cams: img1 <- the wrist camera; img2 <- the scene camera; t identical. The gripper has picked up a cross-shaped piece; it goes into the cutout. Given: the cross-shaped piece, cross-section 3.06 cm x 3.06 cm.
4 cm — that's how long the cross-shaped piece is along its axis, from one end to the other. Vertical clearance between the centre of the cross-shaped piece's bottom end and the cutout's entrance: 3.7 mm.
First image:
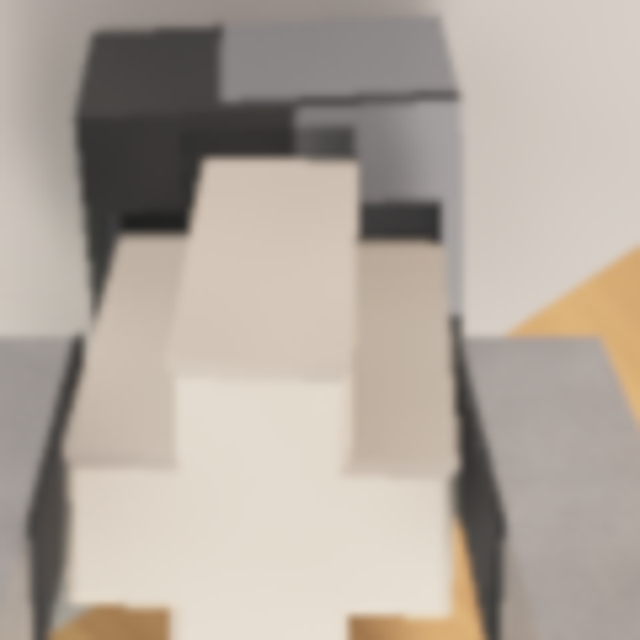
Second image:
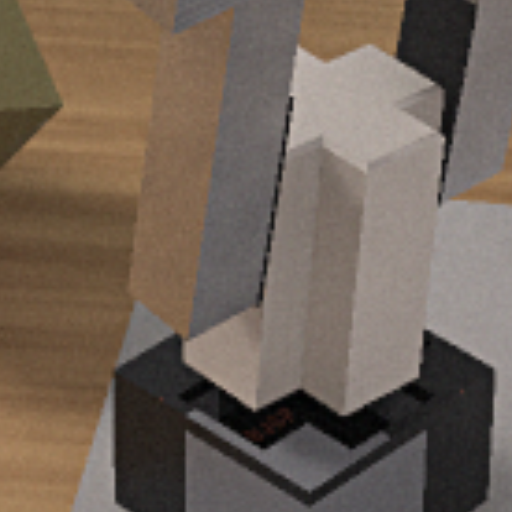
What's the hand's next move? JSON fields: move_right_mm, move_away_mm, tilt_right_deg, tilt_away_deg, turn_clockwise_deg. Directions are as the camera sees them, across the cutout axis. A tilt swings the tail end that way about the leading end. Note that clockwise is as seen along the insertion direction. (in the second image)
{"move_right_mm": 0.6, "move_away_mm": 0.2, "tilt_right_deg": -3, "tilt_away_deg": -2, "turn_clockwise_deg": -3}
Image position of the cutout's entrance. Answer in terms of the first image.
(275, 281)
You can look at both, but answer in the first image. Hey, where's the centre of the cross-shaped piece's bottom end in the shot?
(281, 302)
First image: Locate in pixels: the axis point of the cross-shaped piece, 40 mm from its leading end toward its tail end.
(258, 538)
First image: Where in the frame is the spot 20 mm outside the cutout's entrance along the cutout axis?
(277, 386)
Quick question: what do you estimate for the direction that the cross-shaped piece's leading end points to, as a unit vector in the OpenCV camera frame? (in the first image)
[0.07, -0.42, 0.91]
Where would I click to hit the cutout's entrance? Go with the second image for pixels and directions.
(305, 369)
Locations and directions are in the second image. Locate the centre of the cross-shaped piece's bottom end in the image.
(302, 348)
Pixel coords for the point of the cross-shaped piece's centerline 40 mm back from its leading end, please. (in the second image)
(323, 100)
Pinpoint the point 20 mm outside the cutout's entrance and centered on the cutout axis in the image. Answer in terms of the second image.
(308, 251)
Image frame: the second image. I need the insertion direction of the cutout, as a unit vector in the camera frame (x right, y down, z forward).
[-0.08, 0.82, 0.57]
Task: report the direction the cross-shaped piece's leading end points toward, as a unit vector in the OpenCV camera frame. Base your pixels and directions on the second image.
[-0.13, 0.84, 0.53]
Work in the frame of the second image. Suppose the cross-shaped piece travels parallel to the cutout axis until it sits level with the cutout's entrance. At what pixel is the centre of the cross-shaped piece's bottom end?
(301, 370)
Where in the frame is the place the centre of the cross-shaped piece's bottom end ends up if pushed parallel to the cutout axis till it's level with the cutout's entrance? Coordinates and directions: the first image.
(280, 284)
